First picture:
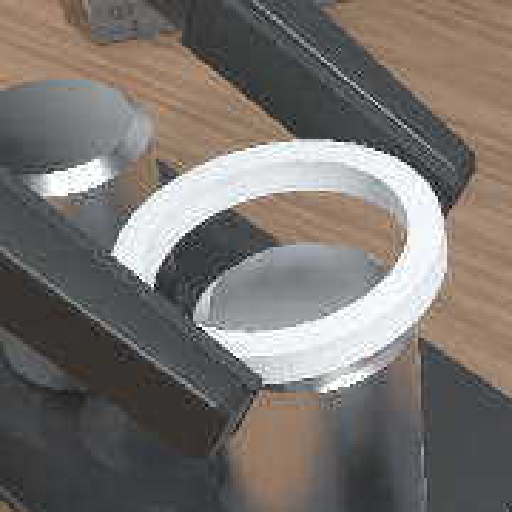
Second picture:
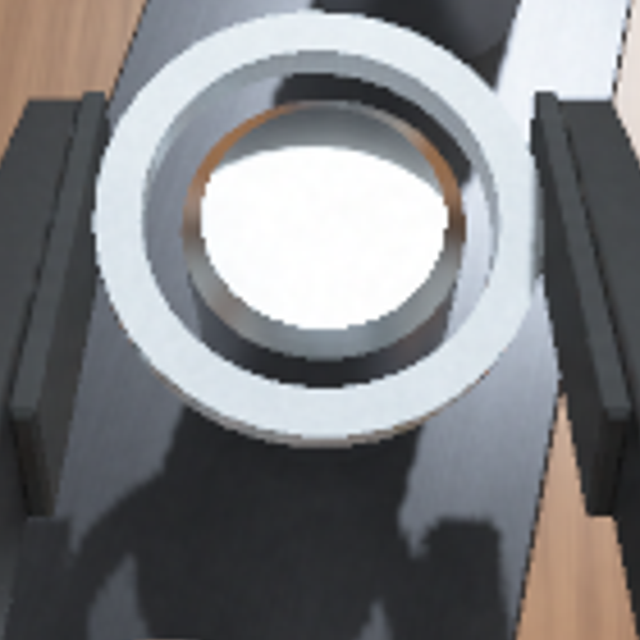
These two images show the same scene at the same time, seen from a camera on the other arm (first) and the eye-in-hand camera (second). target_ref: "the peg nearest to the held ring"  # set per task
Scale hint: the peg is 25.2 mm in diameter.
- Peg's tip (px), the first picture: [303, 302]
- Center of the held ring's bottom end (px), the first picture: [283, 271]
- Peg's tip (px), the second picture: [323, 213]
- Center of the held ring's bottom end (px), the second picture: [318, 229]
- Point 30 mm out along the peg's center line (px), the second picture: [324, 28]
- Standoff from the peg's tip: 2.9 mm
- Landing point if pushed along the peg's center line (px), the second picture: [318, 243]
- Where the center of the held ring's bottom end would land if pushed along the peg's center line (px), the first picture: [285, 291]

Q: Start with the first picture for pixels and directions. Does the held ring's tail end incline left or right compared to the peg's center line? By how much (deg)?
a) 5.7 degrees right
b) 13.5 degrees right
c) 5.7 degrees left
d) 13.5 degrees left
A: c

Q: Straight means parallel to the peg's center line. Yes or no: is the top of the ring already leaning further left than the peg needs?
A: yes

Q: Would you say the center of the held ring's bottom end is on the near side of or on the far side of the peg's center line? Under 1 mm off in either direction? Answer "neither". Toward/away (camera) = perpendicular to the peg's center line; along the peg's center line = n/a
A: Far side

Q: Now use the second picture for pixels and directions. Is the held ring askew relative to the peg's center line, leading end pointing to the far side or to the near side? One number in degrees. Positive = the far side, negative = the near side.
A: 4.7

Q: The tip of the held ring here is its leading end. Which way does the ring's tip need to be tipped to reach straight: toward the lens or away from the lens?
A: Toward the lens, by 4.7°.
